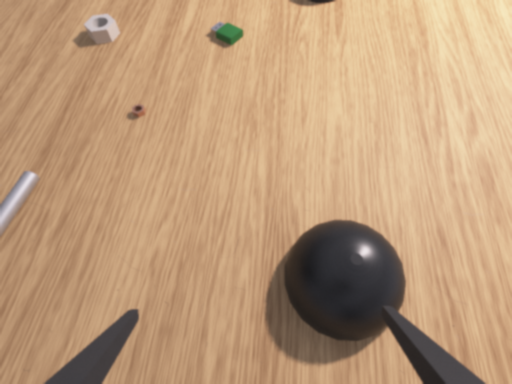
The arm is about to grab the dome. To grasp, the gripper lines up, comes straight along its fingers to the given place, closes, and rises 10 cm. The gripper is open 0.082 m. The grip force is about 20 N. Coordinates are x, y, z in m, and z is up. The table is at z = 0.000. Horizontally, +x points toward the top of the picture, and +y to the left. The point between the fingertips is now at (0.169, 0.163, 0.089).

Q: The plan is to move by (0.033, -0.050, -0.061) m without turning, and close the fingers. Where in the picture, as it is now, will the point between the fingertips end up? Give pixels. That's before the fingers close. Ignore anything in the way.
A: (351, 269)

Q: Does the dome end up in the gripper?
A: No

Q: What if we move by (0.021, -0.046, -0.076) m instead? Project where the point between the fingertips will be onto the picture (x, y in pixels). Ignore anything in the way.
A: (340, 298)

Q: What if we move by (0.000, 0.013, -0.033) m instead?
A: (228, 326)

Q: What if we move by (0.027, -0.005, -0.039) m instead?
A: (269, 268)

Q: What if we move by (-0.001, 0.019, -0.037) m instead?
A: (215, 330)
